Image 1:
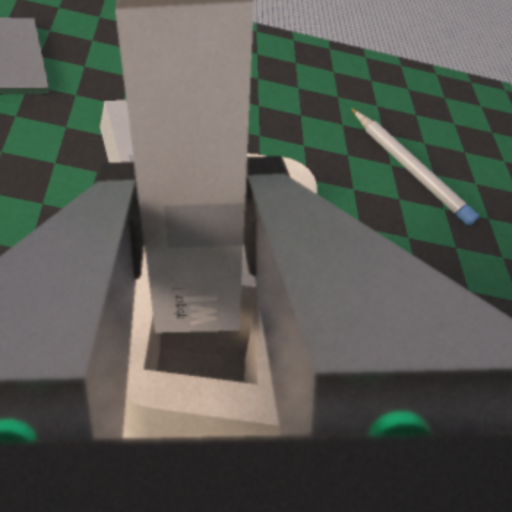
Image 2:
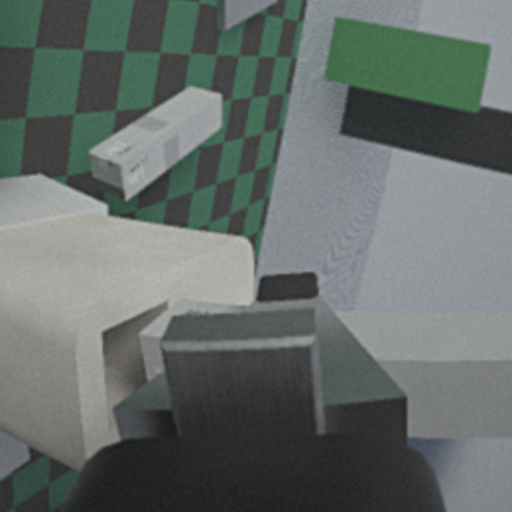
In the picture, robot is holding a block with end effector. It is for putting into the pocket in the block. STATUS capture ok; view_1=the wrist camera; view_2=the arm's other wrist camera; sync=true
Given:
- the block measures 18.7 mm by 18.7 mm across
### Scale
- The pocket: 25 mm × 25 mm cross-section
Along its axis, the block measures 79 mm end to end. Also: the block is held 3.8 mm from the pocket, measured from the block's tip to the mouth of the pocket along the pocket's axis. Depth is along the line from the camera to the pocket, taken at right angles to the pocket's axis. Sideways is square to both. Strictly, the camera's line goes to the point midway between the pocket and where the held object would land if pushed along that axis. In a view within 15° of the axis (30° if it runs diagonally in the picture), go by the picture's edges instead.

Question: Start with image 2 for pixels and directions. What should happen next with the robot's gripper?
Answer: Tilt the block's back end 5.3° down in the image, pivoting on its tip. Twist it 7.6° clockwise, as seen from its back end. Shift the block 4.8 mm down in the image and 2.7 mm towards the camera. Then slide it straight in.
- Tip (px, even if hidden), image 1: [195, 298]
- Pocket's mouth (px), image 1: [204, 326]
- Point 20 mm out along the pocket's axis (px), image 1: [209, 277]
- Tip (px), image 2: [164, 349]
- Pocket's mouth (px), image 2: [139, 363]
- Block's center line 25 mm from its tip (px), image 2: [265, 364]
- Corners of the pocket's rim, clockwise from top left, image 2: [101, 331], [168, 299], [170, 388], [108, 429]
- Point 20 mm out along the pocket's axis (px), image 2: [215, 384]
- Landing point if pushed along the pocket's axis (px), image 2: [151, 346]
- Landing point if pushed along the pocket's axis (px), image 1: [195, 306]
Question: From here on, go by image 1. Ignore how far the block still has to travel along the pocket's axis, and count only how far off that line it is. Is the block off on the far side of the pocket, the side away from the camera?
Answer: Yes
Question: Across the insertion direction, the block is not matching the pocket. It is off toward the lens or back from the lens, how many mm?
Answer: Back from the lens, 4.9 mm.
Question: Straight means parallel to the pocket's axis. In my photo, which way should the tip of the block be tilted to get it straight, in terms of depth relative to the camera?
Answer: Away from the camera
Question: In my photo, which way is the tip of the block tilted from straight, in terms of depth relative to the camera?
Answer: Toward the camera
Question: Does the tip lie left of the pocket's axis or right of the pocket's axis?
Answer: Left
